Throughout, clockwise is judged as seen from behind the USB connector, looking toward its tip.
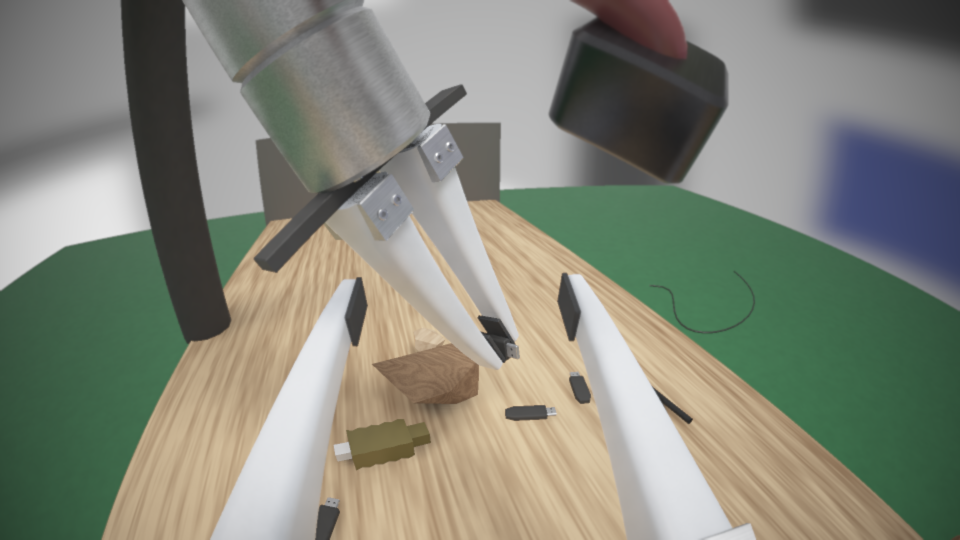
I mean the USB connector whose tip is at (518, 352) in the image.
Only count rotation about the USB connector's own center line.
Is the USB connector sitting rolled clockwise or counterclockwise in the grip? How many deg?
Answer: counterclockwise, 28°
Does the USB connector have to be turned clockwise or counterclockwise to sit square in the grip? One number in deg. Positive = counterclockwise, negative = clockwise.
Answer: -28
